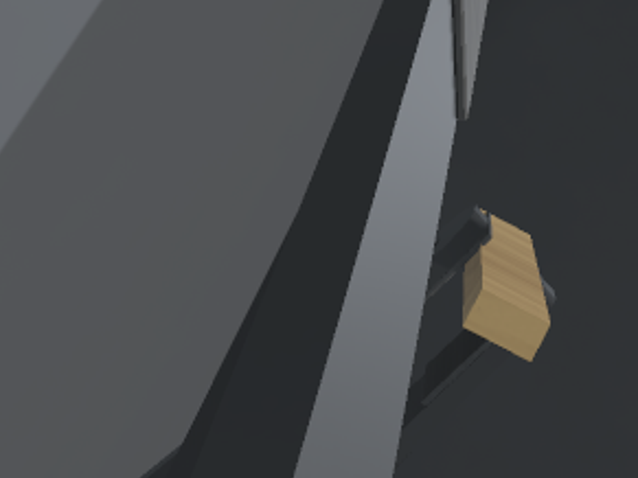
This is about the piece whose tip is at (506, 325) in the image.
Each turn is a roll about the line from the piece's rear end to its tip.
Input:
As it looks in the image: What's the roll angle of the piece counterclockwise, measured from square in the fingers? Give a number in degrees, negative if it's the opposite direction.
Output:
+20
